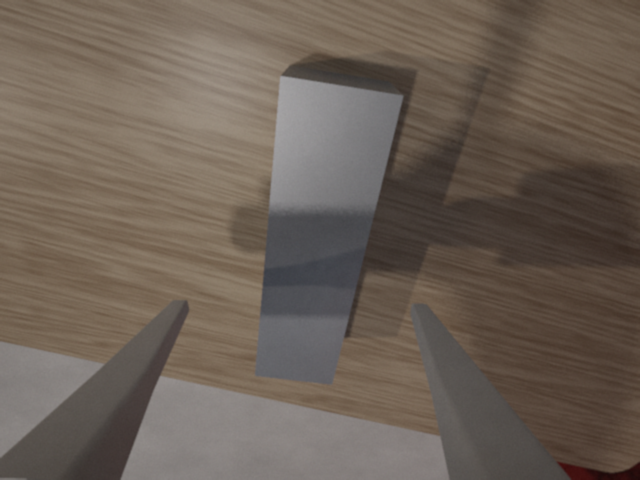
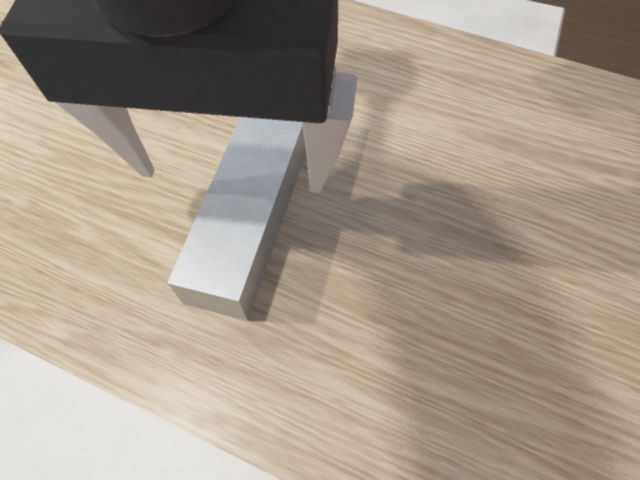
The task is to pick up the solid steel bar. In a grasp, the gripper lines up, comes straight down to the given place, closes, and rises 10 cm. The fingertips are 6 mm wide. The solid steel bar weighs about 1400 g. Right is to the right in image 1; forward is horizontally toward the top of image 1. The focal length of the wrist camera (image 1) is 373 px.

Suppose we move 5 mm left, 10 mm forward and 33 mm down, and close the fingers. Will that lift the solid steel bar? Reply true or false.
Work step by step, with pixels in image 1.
Open fingertips: (196, 240) and (387, 243)
Their height above the table: 13 mm
Way in: clear.
The fingers overlap it by 19 mm from their tips.
Width at the pads: 40 mm
Once gripped, the pads press on it about 5° from head-on.
Weight: about 1400 g
Center of mass: (313, 246), 1 mm horizontally from the middle of where it's gripped
The pads can hold that.
Answer: true
